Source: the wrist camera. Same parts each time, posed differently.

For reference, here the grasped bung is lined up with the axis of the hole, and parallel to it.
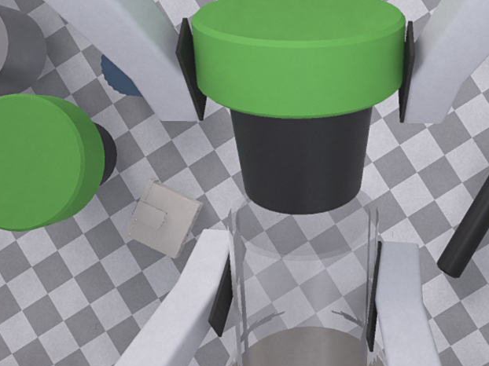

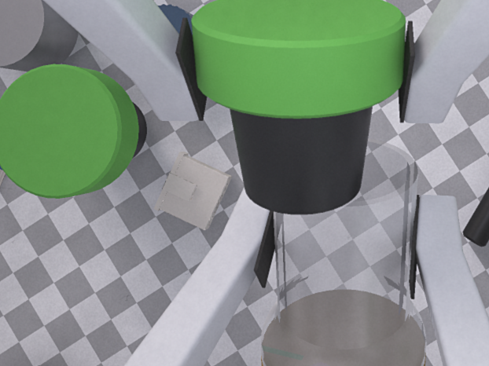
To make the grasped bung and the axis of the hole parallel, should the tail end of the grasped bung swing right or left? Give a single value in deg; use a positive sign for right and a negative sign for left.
0
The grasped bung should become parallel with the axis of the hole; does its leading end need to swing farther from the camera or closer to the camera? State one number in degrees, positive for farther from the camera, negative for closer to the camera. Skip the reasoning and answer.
-1
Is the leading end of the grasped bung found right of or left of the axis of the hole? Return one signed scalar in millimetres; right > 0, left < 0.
-10.3
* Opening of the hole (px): (344, 167)
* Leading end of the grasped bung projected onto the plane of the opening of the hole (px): (303, 183)
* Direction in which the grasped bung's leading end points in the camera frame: [-0.02, 0.92, 0.39]

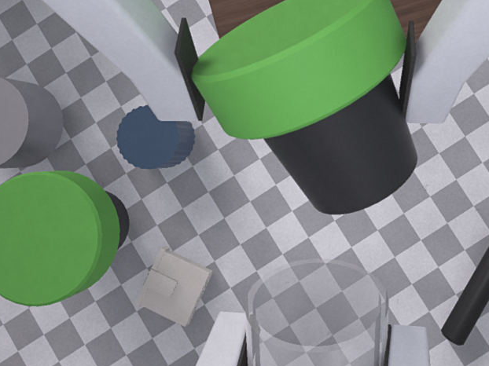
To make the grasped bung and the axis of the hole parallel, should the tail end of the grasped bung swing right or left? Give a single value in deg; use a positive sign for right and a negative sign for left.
+25
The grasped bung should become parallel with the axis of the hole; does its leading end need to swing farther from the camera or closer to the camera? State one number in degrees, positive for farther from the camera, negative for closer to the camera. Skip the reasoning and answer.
-4
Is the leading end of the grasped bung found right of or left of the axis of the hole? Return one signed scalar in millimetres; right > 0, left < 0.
+11.3
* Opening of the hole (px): (317, 300)
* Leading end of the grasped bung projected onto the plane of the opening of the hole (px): (360, 297)
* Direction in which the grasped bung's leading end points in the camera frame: [0.41, 0.83, 0.38]

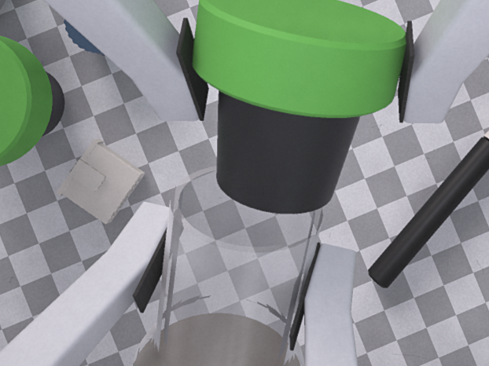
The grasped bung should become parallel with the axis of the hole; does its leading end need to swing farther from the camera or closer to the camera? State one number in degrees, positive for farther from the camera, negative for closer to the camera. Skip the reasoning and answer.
+3
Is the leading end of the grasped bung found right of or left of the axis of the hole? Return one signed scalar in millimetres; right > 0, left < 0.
+5.5
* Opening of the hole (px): (248, 203)
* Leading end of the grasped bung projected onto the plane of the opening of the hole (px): (270, 210)
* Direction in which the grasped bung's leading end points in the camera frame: [-0.21, 0.92, 0.34]

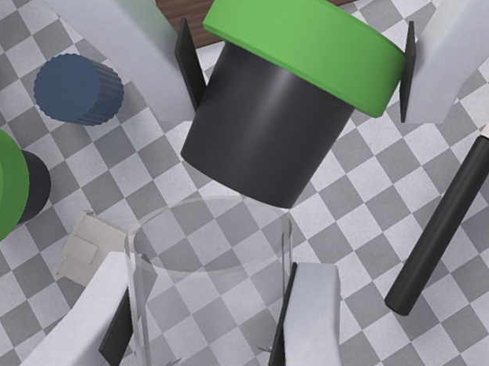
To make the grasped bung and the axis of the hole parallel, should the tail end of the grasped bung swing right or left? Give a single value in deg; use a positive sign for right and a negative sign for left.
-30
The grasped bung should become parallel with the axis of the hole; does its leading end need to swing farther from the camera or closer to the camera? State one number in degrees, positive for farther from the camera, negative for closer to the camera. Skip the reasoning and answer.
+12
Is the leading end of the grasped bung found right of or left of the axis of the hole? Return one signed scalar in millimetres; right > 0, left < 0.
+6.6
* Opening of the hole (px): (210, 231)
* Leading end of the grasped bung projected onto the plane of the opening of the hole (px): (239, 225)
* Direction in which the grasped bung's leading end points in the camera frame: [-0.46, 0.89, -0.03]

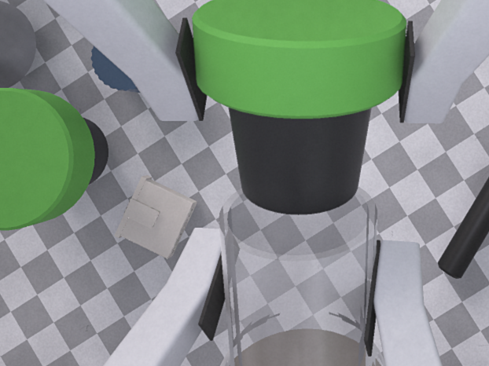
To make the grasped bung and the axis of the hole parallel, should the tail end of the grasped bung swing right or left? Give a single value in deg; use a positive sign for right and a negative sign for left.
-1
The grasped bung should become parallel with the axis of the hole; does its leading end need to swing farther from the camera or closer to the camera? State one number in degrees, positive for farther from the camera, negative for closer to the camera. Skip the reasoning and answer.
0
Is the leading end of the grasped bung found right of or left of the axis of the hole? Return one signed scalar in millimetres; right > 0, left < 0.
+0.5
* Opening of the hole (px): (299, 211)
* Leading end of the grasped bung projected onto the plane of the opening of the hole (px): (300, 199)
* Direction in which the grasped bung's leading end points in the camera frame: [-0.04, 0.92, 0.39]

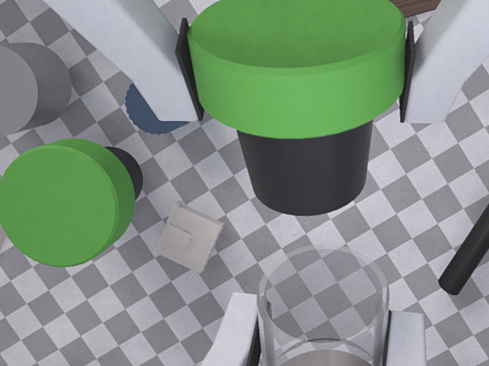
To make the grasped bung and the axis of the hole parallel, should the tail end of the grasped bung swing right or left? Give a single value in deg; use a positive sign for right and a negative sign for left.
+2
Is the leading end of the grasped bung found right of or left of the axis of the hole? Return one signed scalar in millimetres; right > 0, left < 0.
-3.1
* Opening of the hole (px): (323, 291)
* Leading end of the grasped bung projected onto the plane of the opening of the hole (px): (312, 289)
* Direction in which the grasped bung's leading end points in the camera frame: [0.02, 0.85, 0.53]
